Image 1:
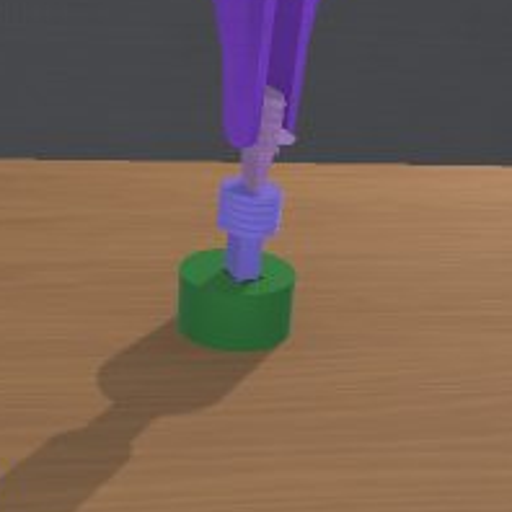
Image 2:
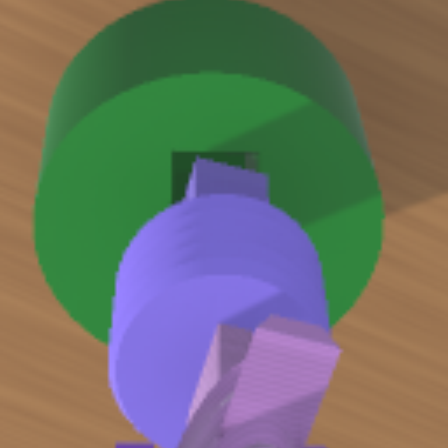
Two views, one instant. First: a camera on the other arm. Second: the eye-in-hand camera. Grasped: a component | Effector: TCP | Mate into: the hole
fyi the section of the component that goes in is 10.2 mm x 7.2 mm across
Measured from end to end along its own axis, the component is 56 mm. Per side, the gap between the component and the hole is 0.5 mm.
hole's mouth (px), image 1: [242, 274]
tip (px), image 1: [241, 272]
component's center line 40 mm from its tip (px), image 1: [257, 146]
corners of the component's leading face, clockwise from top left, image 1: [224, 266], [245, 265], [257, 279], [236, 280]
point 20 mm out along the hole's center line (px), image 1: [246, 212]
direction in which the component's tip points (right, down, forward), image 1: [-0.11, 0.92, 0.39]
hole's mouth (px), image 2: [214, 202]
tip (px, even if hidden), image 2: [217, 207]
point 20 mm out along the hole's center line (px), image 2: [222, 323]
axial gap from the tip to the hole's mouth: 0.5 mm
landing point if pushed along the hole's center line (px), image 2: [217, 204]
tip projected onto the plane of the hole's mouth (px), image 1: [240, 274]

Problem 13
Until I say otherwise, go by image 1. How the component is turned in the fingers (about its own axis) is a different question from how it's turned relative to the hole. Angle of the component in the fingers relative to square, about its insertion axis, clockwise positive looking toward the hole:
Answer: +14°

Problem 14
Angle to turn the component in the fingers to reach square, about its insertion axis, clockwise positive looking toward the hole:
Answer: -14°

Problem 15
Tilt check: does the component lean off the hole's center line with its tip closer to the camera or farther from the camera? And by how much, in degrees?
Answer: farther, 1°

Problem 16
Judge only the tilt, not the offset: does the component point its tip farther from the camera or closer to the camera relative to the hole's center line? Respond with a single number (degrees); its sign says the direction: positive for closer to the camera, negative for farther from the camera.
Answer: -1

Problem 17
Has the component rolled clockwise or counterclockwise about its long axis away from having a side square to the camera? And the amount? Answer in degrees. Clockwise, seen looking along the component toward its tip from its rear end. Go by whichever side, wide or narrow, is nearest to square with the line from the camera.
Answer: Unclear from this view: somewhere between 17° counterclockwise and 53° counterclockwise. I'd look again from closer, or from another side.

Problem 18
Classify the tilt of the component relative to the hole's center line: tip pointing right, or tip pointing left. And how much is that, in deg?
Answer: left, 3°

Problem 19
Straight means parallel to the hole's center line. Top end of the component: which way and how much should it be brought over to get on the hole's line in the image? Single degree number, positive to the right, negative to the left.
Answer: -3°

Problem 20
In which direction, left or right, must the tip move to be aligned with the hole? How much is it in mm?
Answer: right, 0.4 mm

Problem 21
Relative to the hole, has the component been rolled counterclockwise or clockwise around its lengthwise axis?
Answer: clockwise
